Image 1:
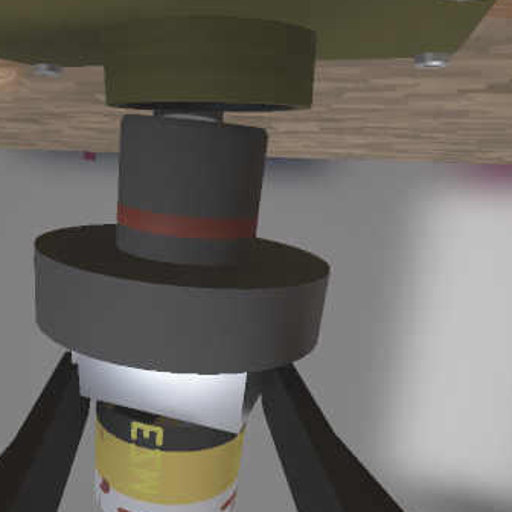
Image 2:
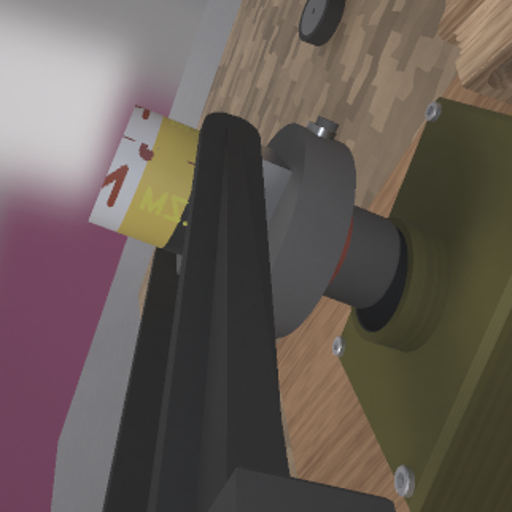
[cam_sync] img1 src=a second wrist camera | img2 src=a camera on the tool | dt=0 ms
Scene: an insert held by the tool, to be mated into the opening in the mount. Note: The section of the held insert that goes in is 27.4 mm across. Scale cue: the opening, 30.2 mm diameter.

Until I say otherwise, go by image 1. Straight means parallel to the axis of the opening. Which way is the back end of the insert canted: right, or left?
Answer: It's canted left.
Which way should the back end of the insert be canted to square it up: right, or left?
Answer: It should be canted right.
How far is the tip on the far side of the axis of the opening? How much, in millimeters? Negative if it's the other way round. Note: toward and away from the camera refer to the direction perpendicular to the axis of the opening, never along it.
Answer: 2.5
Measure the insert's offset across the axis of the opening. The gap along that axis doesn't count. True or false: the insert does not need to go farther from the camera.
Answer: True
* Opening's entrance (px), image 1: (208, 107)
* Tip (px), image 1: (195, 121)
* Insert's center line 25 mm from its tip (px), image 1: (184, 255)
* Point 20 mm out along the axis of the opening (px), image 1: (207, 221)
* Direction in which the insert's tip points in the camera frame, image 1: [0.10, -0.93, -0.36]
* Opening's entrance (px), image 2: (379, 277)
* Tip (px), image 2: (373, 263)
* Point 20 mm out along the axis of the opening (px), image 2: (315, 258)
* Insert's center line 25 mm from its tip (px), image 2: (297, 233)
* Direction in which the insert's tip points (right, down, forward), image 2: [0.91, 0.37, 0.16]
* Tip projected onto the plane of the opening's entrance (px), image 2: (381, 265)
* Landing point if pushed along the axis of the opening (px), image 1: (195, 108)
